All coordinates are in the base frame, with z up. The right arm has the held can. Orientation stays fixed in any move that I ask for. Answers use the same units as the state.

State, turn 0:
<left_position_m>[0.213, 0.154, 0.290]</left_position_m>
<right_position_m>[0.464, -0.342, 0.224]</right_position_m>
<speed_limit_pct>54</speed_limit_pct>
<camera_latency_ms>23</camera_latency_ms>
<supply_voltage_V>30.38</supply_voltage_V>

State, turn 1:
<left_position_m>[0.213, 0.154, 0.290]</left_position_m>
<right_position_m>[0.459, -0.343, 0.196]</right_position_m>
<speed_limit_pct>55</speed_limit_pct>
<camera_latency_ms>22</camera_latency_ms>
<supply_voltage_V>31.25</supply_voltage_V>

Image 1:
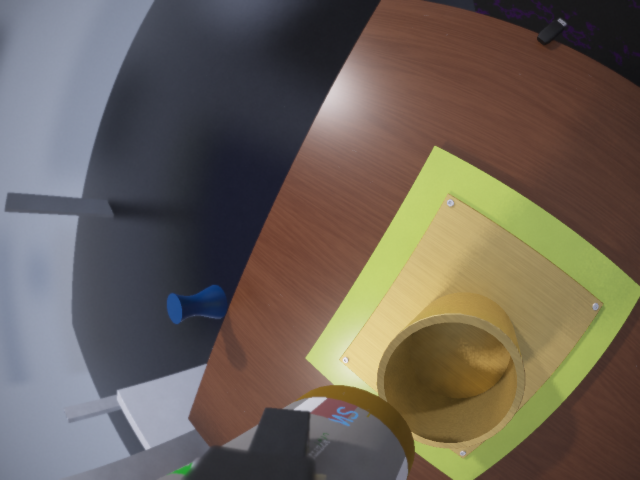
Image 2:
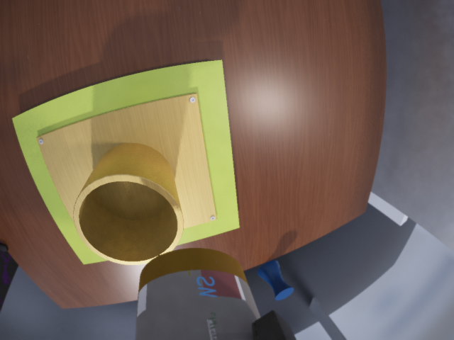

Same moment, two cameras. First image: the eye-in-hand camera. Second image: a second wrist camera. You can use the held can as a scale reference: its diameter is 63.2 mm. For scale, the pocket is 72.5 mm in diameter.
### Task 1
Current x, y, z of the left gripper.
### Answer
[0.213, 0.154, 0.290]
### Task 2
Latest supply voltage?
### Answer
31.25 V
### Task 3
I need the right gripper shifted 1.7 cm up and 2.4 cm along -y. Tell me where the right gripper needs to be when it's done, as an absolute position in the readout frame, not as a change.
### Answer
[0.459, -0.367, 0.213]
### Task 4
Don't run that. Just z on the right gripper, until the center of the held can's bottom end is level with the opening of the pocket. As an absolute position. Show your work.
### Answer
Now at [0.459, -0.343, 0.196]
Move by [0.000, 0.000, -0.041]
x: 0.459 + 0.000 = 0.459
y: -0.343 + 0.000 = -0.343
z: 0.196 - 0.041 = 0.155
Answer: [0.459, -0.343, 0.155]
